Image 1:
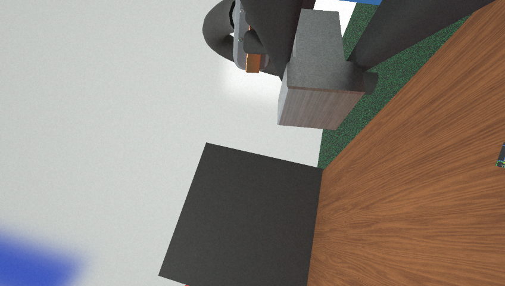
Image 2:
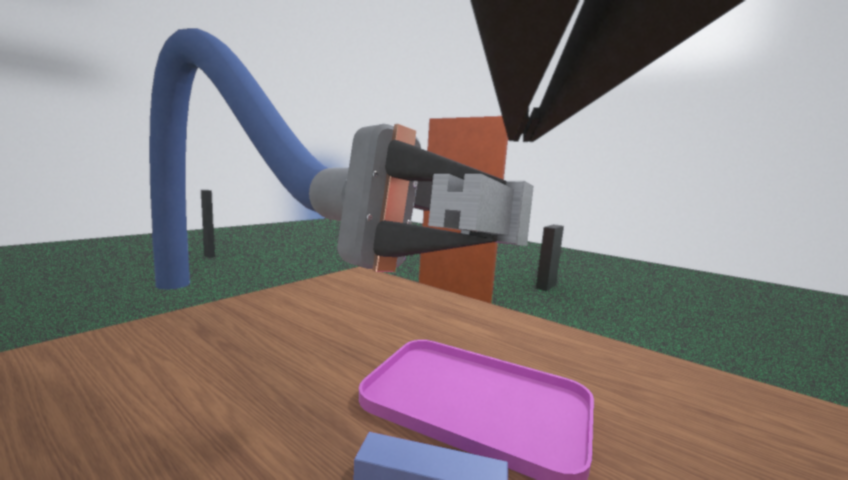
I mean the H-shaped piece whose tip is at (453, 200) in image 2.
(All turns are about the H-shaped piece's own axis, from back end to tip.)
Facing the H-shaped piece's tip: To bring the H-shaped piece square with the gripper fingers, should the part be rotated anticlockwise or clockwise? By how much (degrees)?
Clockwise, 3.3 degrees
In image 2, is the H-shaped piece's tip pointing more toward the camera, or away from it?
Toward
